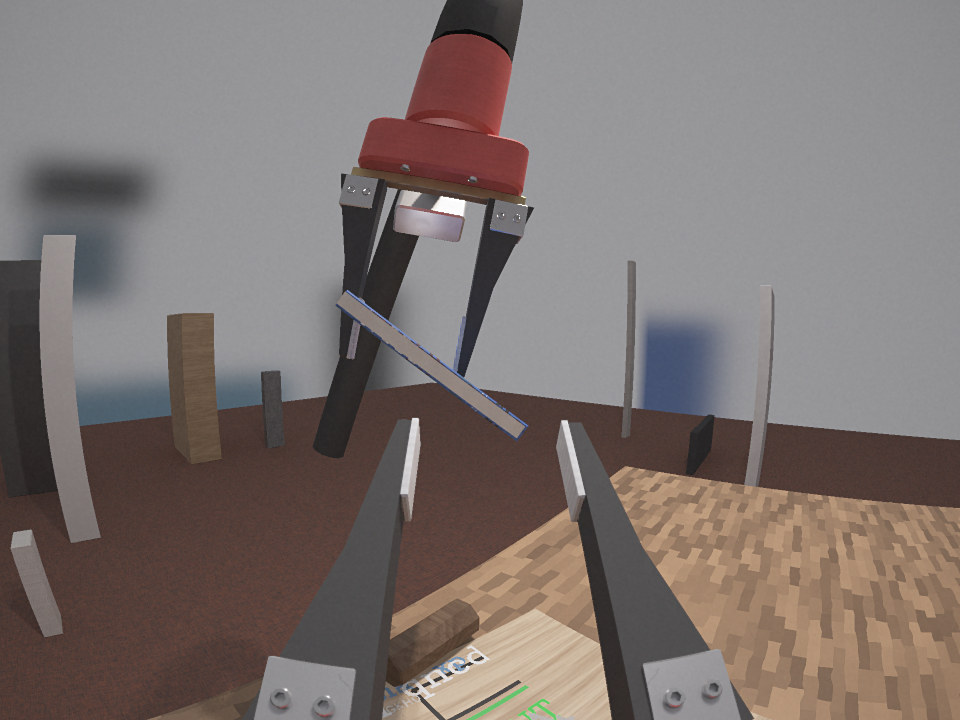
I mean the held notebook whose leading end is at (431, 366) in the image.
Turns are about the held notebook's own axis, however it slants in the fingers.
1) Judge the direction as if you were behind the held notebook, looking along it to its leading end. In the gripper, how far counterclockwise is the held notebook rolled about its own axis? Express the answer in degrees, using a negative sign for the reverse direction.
27
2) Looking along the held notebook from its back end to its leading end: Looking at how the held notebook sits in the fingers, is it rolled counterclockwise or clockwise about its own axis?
counterclockwise
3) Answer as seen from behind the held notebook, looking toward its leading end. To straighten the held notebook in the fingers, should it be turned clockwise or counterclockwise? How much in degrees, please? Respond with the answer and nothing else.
clockwise, 27°
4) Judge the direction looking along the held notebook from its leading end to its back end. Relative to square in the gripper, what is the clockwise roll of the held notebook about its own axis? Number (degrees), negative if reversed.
27
